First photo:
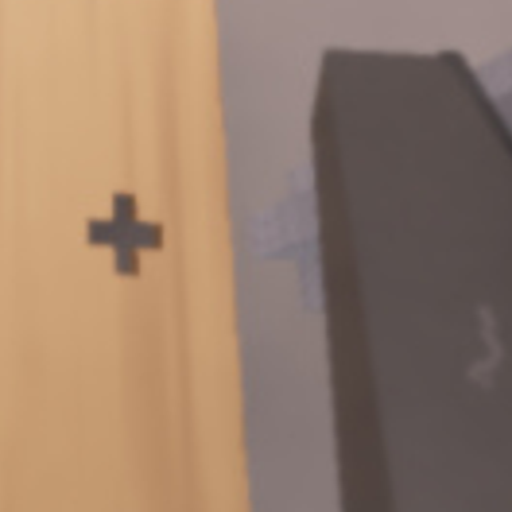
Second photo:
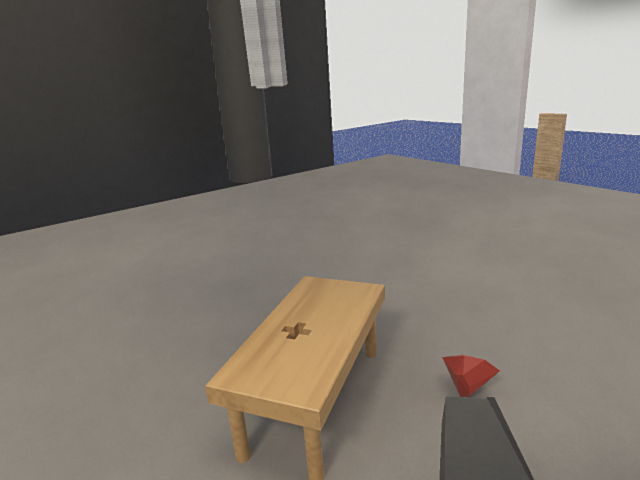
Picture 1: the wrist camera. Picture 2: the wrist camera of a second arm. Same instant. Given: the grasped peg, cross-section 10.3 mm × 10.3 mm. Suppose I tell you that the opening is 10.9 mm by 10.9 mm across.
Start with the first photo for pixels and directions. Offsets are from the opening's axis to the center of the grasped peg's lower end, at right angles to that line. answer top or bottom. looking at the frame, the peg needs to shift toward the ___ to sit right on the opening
bottom
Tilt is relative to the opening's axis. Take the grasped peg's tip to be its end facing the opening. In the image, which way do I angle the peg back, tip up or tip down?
Tip up
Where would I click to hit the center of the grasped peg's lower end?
(312, 241)
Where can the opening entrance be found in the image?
(125, 234)
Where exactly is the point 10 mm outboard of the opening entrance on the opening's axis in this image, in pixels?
(138, 236)
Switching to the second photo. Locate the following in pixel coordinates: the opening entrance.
(296, 330)
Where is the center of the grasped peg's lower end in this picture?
(269, 85)
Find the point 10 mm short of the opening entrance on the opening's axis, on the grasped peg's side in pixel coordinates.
(294, 306)
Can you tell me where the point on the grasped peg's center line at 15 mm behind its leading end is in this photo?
(263, 29)
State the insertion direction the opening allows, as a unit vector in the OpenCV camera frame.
[0.07, 0.93, 0.36]
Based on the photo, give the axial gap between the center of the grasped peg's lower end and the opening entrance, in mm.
85
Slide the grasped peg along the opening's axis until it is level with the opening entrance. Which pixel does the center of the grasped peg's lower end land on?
(294, 332)
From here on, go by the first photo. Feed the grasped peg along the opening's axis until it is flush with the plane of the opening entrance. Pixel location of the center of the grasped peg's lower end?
(125, 223)
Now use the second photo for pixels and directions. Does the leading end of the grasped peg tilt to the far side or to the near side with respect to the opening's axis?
far side
